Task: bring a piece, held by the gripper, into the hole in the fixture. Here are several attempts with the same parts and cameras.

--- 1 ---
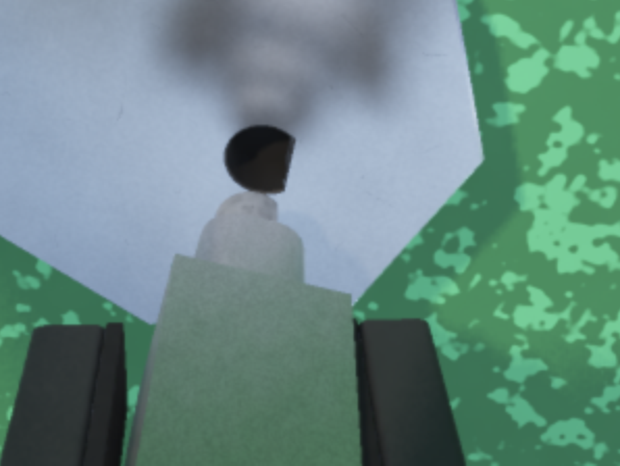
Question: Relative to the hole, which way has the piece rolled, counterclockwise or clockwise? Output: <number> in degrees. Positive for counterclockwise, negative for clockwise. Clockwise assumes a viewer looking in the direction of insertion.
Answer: -3.4
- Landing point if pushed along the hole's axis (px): [258, 171]

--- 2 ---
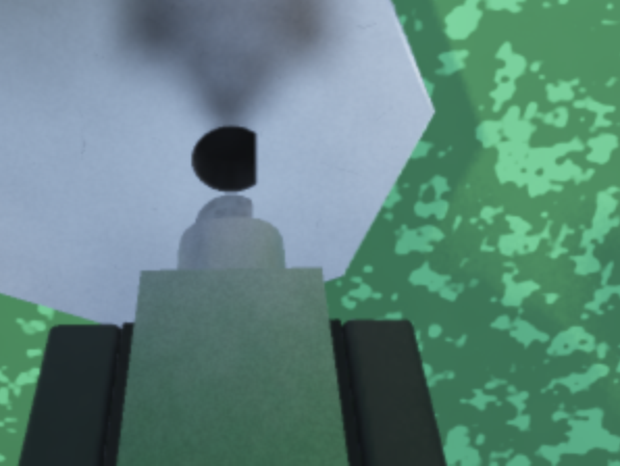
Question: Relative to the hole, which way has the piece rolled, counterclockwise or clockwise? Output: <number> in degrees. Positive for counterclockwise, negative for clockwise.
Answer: 0.0
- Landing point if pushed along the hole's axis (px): [230, 159]

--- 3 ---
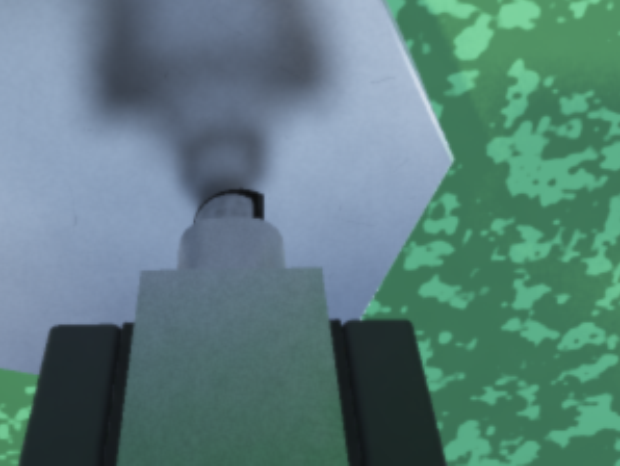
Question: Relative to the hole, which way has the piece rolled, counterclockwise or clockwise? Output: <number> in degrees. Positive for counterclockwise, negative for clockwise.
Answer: -1.9
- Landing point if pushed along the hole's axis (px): [230, 212]

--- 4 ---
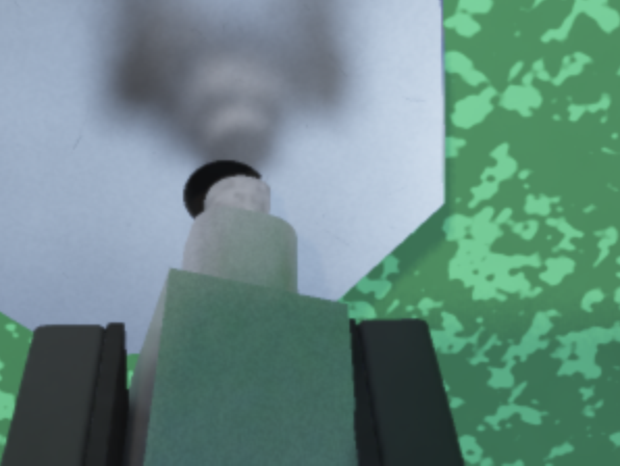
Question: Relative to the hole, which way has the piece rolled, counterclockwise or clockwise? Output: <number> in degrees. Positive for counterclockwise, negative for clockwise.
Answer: 3.2
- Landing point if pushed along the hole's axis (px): [241, 176]

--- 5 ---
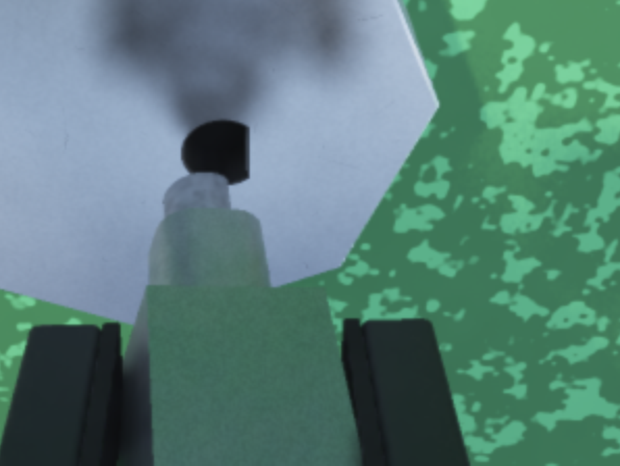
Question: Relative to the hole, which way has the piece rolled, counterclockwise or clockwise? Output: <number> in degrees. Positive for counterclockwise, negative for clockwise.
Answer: -13.3
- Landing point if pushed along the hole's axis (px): [201, 151]

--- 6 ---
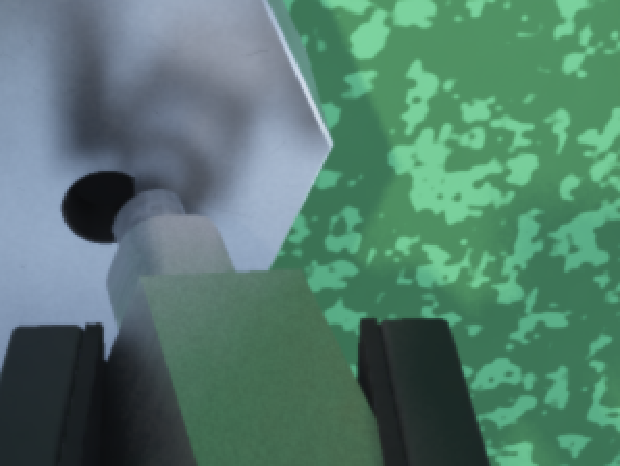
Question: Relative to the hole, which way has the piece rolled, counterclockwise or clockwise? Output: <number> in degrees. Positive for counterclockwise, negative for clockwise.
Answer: -19.1
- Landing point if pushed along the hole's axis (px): [149, 211]

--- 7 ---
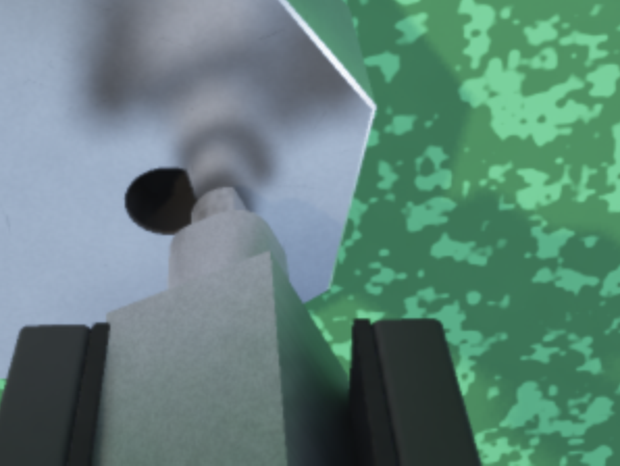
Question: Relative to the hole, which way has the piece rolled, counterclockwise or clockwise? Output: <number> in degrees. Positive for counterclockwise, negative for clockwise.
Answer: 11.2
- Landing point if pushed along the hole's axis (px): [227, 205]

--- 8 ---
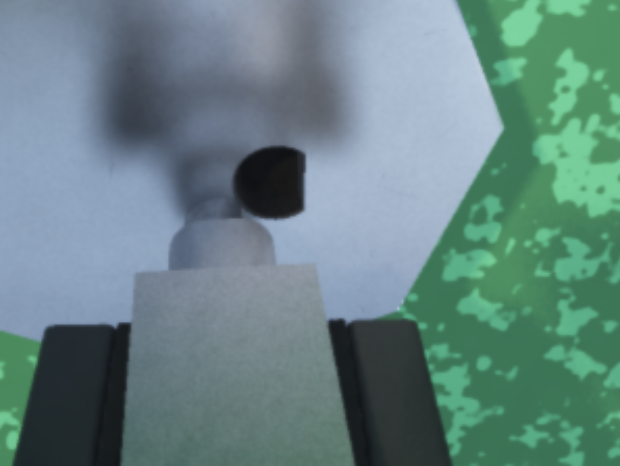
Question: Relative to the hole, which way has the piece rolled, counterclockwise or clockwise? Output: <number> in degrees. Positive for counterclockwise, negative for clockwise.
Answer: 0.0
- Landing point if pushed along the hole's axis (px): [219, 224]
